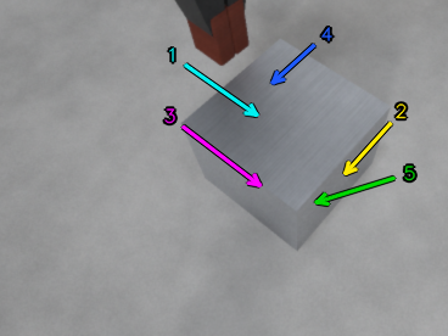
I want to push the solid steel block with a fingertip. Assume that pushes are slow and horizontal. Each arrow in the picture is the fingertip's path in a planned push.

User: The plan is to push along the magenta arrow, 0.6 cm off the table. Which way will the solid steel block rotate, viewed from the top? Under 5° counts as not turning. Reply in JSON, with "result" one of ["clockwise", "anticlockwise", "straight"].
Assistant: {"result": "anticlockwise"}

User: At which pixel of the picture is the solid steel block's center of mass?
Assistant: [288, 145]

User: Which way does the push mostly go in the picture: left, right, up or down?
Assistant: right

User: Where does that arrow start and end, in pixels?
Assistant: From [183, 127] to [259, 184]
